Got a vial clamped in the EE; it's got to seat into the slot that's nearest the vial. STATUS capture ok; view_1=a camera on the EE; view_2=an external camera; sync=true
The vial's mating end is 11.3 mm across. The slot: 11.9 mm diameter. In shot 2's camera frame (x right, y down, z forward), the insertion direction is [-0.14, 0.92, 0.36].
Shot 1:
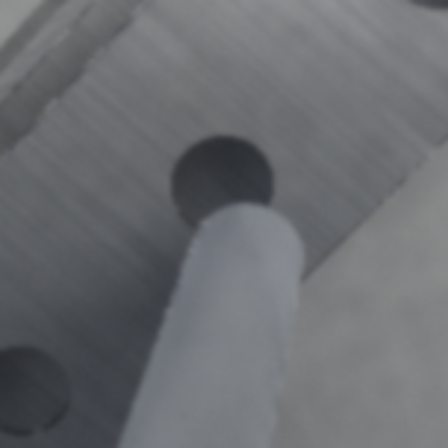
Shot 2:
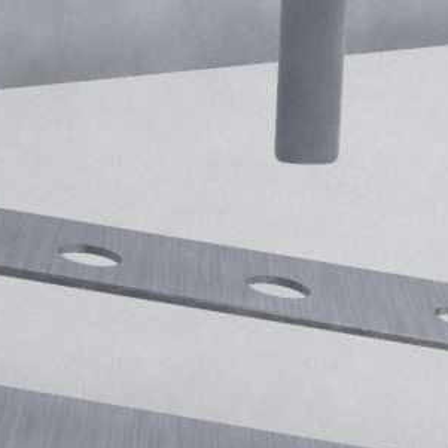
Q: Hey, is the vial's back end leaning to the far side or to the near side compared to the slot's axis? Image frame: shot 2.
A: Far side
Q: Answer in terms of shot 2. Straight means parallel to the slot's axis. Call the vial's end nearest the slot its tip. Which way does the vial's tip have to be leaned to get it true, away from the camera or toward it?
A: Away
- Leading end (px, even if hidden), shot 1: (247, 253)
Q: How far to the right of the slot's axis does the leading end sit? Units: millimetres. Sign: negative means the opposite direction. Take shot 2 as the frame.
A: 0.2
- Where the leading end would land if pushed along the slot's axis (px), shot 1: (228, 189)
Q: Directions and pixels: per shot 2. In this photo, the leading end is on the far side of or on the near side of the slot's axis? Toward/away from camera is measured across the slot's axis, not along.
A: Near side
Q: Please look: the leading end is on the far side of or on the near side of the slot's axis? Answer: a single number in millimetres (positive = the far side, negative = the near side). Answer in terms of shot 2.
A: -0.8
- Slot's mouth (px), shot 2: (278, 286)
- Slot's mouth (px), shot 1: (222, 185)
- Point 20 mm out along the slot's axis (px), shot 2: (300, 181)
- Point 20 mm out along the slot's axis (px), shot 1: (236, 236)
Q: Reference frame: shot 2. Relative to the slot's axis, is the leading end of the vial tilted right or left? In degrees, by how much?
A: 9° right
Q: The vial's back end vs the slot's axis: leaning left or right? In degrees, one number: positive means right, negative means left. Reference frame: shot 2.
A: -9
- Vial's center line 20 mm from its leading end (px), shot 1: (227, 327)
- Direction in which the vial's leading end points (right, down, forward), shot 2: [-0.01, 0.97, 0.26]
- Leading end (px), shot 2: (306, 160)
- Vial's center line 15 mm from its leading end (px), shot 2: (310, 74)
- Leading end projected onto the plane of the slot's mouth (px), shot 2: (279, 288)
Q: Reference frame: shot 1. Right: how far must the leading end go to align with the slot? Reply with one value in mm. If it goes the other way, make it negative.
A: -0.6
